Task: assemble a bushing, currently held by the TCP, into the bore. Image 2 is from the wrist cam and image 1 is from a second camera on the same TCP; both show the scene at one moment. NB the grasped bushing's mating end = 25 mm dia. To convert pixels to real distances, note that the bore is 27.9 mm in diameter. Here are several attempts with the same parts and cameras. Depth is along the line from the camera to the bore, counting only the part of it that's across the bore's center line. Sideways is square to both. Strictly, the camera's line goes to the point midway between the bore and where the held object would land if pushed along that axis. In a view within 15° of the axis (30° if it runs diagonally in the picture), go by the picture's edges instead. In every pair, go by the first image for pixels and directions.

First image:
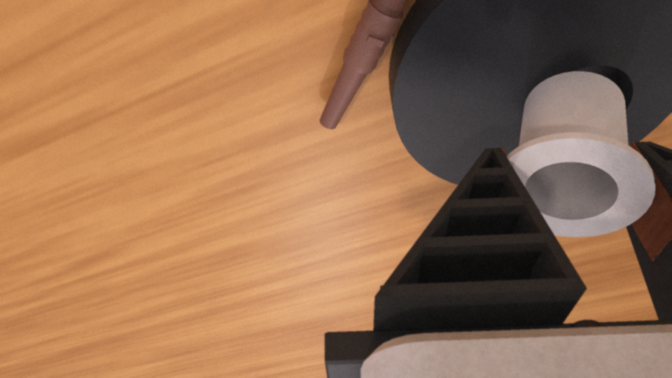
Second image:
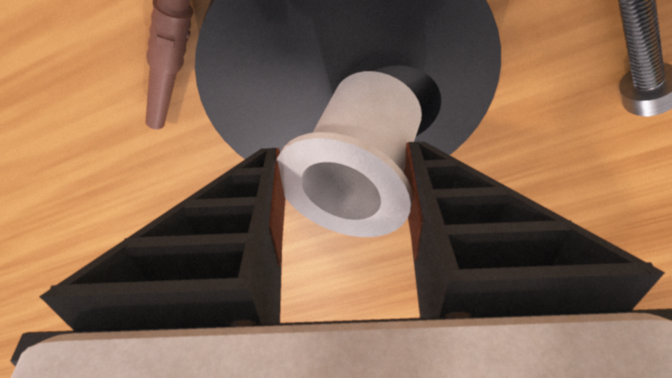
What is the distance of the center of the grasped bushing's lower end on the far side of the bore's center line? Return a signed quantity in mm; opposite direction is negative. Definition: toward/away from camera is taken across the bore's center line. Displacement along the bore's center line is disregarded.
-5.6
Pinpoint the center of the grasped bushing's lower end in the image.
(572, 109)

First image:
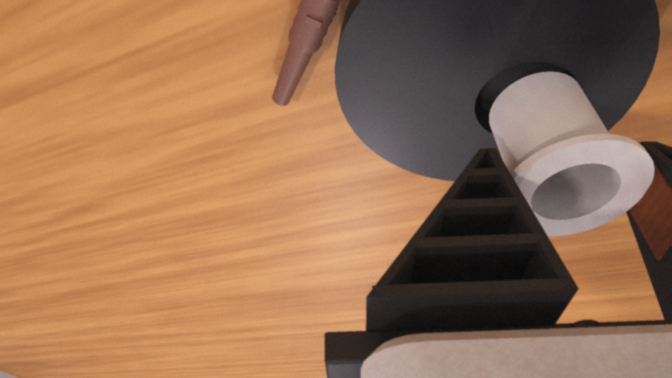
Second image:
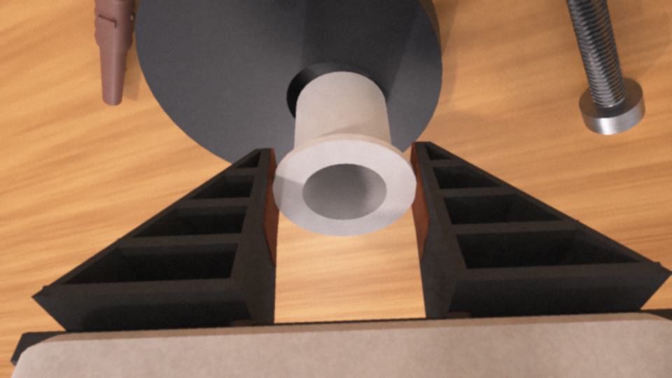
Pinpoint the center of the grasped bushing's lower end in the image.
(534, 109)

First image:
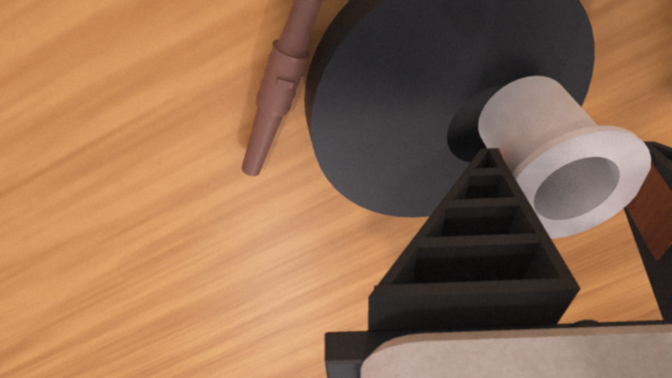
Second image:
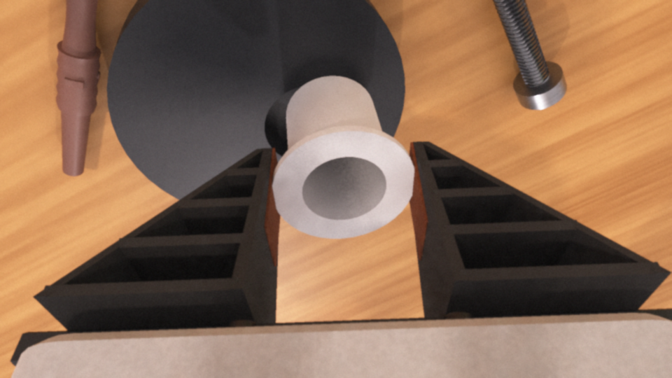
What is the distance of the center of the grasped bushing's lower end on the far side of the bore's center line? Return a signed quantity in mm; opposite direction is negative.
-1.9
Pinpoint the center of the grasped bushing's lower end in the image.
(521, 115)

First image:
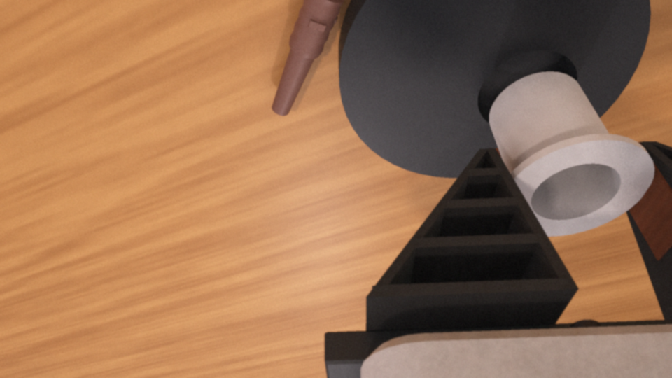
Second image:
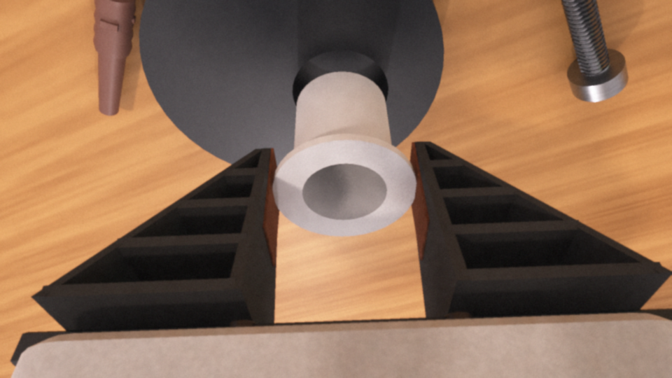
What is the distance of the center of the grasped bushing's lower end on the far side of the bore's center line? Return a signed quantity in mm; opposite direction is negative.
0.0
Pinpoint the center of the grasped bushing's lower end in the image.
(534, 109)

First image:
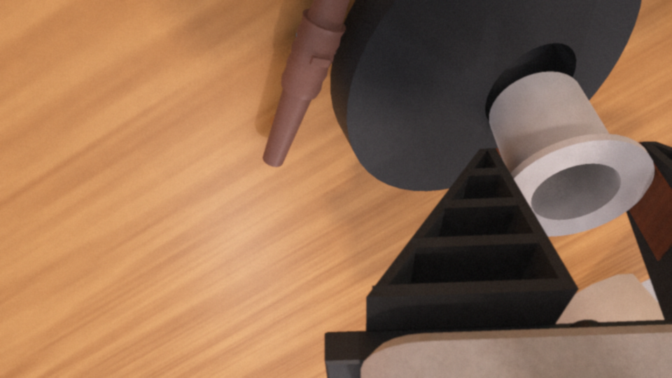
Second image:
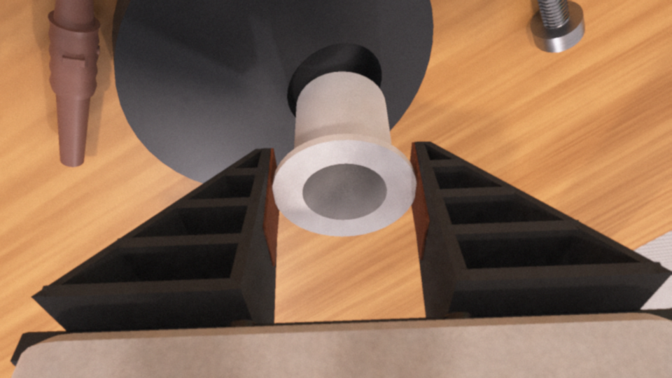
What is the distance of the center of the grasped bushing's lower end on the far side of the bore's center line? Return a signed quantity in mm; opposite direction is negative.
+3.2
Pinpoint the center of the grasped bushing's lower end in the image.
(534, 109)
